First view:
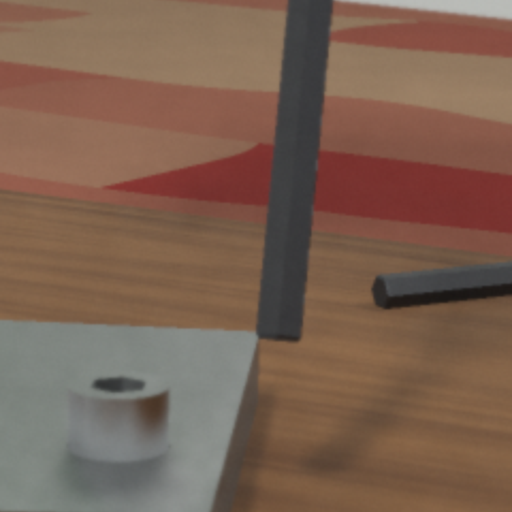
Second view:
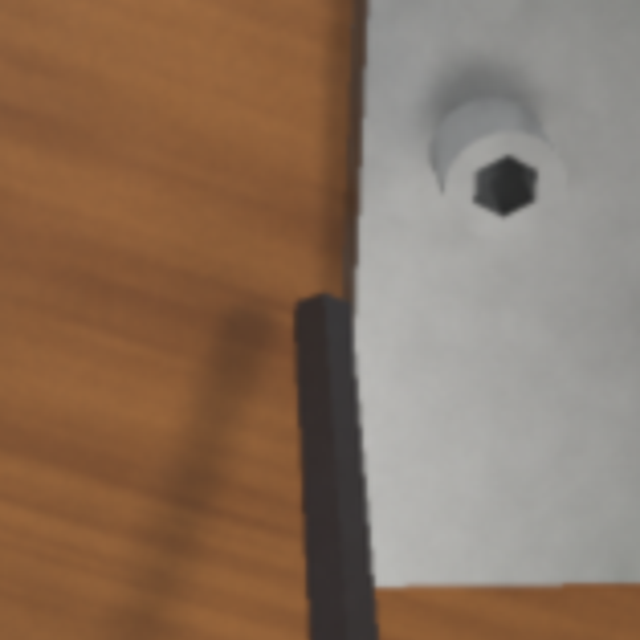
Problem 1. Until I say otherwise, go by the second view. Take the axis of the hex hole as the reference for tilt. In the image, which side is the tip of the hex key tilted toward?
Right
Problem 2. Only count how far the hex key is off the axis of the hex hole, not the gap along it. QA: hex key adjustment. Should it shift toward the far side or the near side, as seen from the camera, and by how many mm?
Near side, 4.3 mm
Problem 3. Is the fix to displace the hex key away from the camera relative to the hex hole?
No
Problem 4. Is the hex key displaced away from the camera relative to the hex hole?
Yes
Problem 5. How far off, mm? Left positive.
17.2 mm
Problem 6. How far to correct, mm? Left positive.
-17.2 mm
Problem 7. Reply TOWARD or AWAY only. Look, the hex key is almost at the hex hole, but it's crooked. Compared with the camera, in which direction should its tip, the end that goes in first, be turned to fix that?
AWAY
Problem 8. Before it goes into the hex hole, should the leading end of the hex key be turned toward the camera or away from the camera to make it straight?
away
